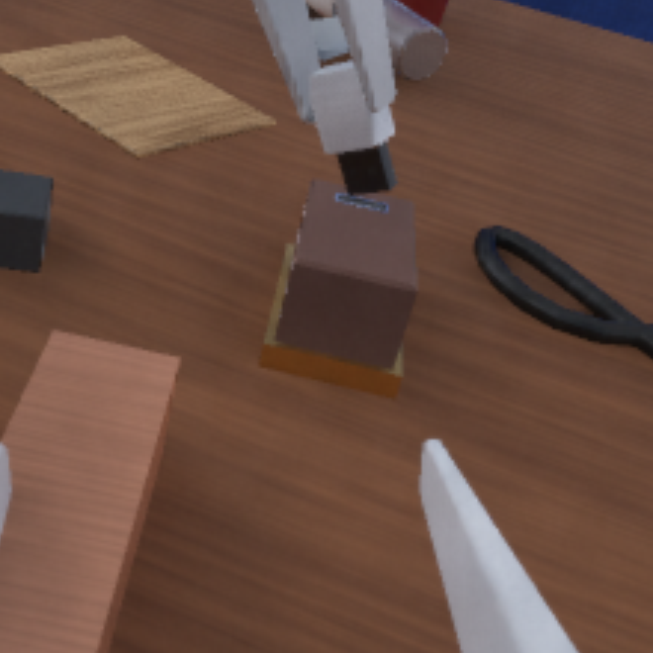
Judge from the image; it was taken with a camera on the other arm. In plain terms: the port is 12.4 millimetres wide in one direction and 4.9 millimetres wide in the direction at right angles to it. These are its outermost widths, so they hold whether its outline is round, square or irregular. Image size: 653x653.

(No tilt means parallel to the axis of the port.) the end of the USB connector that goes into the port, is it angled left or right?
right

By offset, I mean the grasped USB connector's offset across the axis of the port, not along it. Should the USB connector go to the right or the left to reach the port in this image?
The left

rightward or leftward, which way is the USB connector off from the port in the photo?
rightward

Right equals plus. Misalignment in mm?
2 mm

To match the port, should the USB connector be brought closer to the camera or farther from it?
Farther

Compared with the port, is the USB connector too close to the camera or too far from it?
Too close

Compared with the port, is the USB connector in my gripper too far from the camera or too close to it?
It's too close to the camera.
